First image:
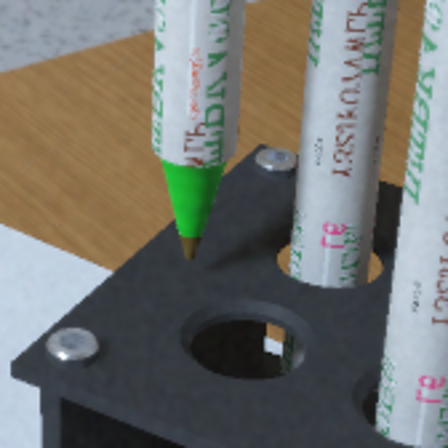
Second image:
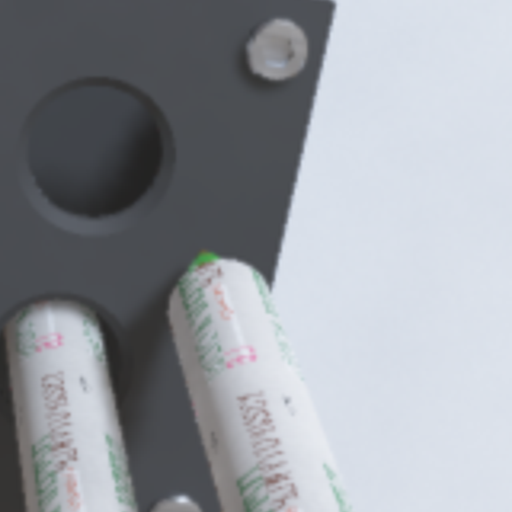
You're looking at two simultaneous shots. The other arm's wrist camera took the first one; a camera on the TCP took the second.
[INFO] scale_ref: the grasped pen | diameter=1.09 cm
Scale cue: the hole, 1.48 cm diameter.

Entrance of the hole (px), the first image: (247, 338)
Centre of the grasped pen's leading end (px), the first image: (189, 258)
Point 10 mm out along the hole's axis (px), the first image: (252, 272)
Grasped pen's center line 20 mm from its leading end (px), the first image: (195, 126)
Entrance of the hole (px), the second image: (96, 157)
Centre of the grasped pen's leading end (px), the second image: (202, 255)
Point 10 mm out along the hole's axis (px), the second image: (103, 186)
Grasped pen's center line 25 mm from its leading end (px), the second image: (229, 337)
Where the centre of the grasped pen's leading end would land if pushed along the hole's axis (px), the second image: (199, 245)
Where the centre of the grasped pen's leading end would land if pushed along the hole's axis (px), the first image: (188, 278)
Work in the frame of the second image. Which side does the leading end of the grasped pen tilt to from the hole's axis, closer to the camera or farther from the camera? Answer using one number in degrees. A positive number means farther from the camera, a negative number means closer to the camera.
0
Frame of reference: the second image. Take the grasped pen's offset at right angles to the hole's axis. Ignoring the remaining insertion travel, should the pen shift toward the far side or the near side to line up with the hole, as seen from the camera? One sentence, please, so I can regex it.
It should shift toward the near side.
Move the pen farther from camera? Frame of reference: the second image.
No
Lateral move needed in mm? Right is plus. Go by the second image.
-8.3 mm
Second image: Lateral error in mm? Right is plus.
8.3 mm
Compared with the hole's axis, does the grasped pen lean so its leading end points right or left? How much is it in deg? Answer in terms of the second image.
0°
